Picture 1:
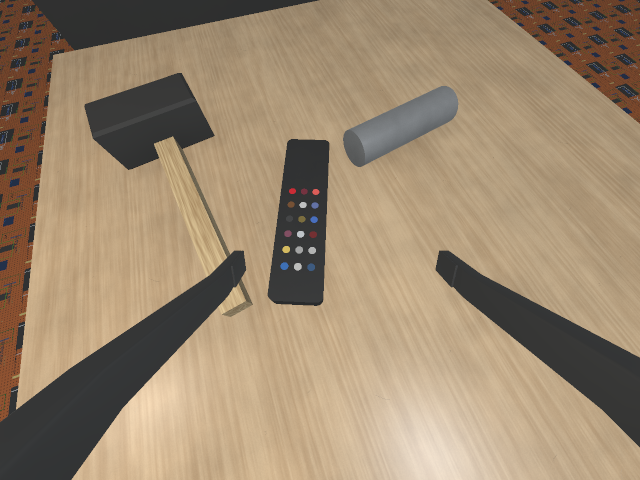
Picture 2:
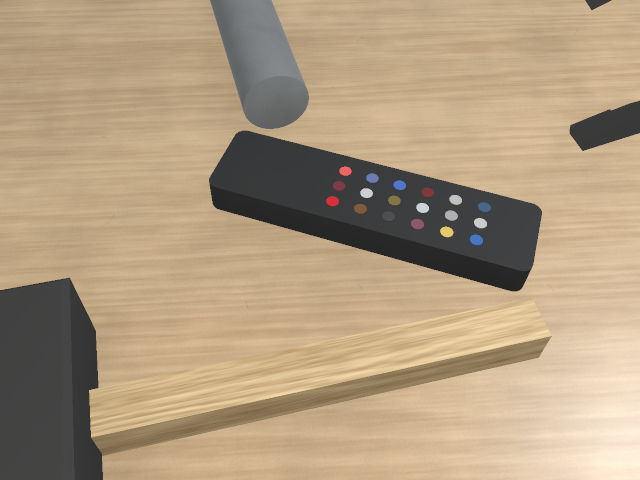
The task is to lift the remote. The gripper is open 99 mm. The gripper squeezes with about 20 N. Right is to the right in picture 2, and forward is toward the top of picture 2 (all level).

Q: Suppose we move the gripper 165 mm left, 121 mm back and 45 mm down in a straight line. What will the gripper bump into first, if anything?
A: Nothing
